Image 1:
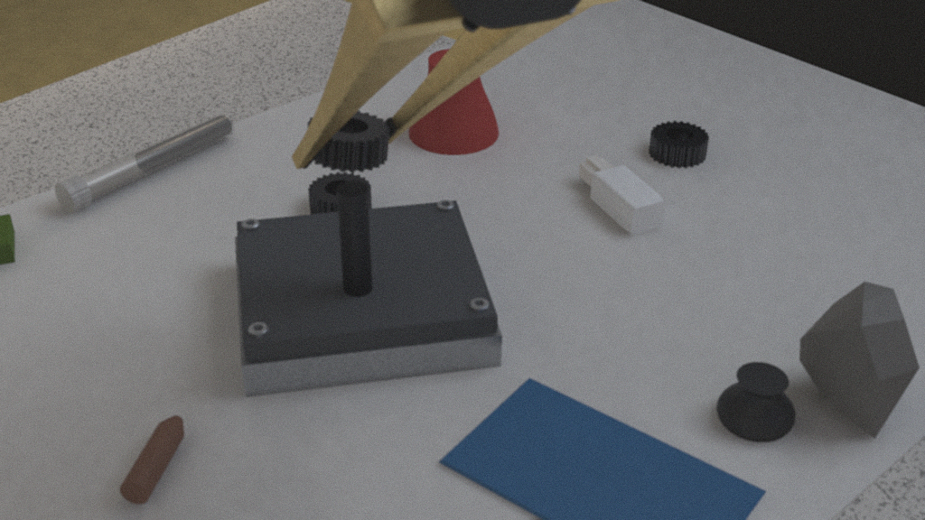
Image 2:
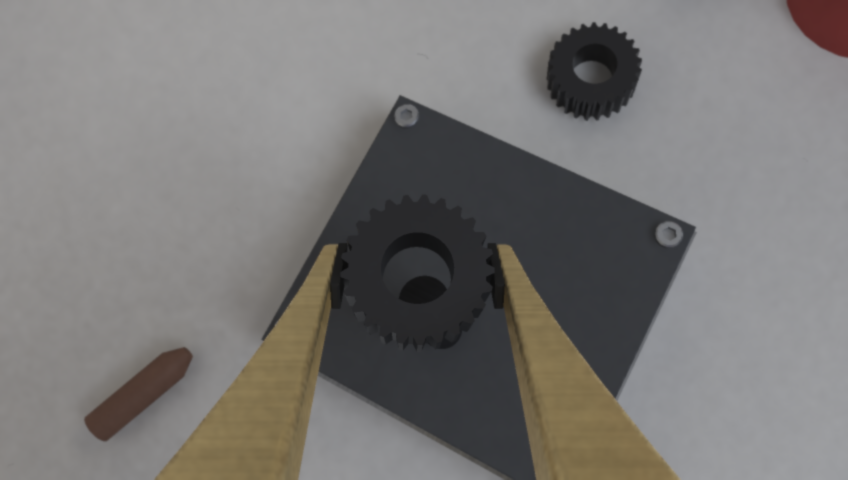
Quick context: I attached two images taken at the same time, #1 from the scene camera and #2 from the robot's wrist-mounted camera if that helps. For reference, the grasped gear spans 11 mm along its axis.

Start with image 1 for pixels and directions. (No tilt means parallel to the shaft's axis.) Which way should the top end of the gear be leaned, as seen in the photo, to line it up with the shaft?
Left

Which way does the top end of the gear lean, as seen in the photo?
Right

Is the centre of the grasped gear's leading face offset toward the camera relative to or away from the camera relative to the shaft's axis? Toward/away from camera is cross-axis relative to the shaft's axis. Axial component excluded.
Away

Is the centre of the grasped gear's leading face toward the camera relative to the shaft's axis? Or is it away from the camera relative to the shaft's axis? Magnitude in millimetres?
1.6 mm away

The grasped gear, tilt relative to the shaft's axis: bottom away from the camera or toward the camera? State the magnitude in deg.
4° toward

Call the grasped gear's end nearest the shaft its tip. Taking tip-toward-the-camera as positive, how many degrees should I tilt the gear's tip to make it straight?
-4 degrees
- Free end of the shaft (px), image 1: (352, 188)
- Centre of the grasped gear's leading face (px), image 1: (347, 154)
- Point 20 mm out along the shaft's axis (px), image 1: (349, 136)
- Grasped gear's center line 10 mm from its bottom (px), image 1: (348, 127)
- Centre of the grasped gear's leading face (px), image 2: (416, 280)
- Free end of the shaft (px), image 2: (424, 300)
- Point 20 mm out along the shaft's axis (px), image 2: (411, 281)
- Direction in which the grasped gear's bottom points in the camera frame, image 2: [-0.01, 0.25, 0.97]
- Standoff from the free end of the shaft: 12.3 mm
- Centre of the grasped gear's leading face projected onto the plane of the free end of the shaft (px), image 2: (424, 291)
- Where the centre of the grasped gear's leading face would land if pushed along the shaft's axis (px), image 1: (349, 186)
